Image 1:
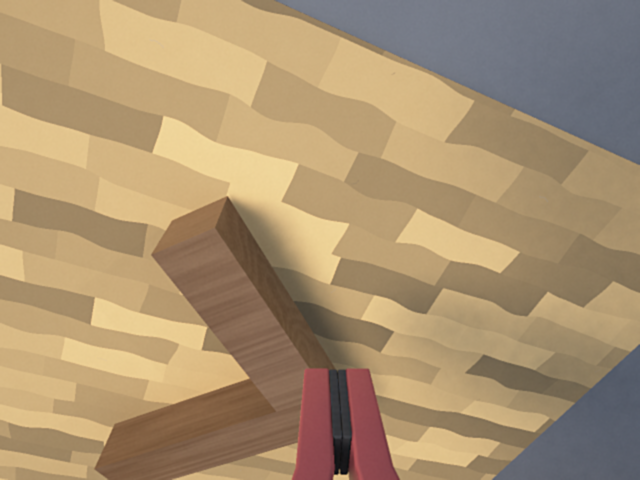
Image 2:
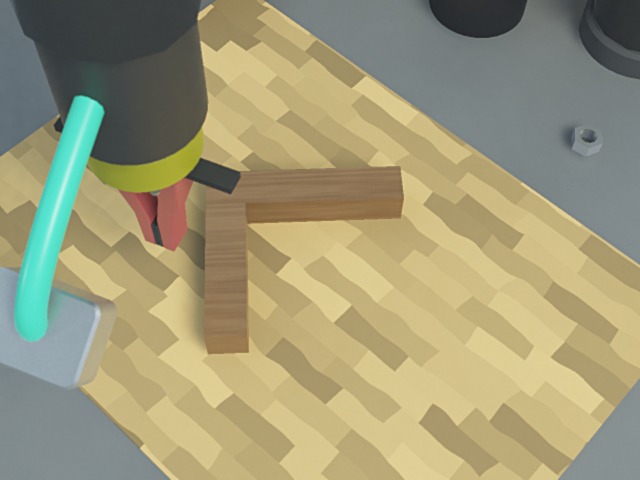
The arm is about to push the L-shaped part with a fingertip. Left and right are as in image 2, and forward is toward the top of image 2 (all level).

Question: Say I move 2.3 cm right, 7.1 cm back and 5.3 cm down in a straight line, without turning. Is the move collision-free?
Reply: No.
